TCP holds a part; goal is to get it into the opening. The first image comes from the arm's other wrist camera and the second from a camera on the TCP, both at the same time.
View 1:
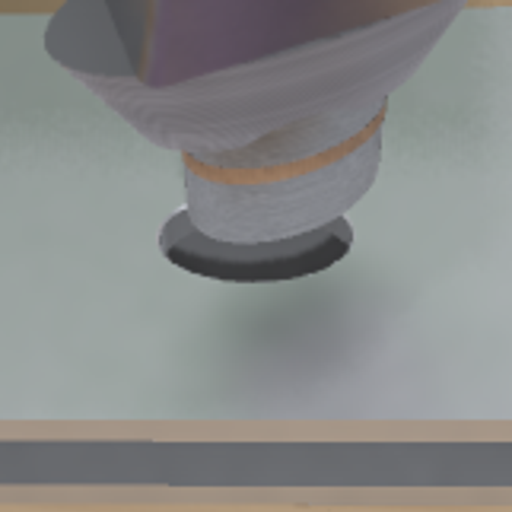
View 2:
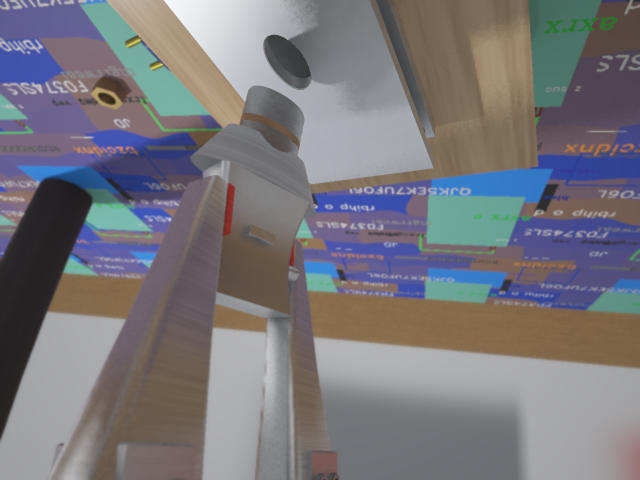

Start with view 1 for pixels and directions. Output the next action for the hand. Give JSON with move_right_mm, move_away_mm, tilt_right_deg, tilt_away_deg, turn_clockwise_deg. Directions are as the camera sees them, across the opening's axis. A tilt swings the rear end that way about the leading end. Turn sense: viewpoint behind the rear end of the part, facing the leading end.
{"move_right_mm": -3.7, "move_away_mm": 4.3, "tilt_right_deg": -4, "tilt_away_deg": 3, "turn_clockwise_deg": 22}
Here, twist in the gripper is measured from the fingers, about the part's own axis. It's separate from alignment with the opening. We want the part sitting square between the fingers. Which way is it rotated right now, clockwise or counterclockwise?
Right now it's rotated counterclockwise, by 21°.
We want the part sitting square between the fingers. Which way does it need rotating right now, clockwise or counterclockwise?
It needs rotating clockwise, by 21°.
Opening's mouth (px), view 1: [255, 235]
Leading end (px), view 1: [283, 193]
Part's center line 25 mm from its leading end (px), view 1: [286, 30]
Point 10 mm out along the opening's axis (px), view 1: [248, 180]
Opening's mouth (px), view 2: [288, 64]
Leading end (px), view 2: [277, 103]
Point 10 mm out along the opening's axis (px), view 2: [282, 86]
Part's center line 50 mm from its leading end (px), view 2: [246, 243]
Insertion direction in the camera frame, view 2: [0.14, -0.89, 0.42]
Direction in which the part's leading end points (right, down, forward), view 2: [0.15, -0.93, 0.35]
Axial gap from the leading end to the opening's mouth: 12.5 mm
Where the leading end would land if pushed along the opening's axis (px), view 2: [284, 75]
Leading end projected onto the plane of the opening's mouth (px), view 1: [289, 262]
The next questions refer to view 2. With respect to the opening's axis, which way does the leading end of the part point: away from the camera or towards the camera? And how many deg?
Towards, 5°
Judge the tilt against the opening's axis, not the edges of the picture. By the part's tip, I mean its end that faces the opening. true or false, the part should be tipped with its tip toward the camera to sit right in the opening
false
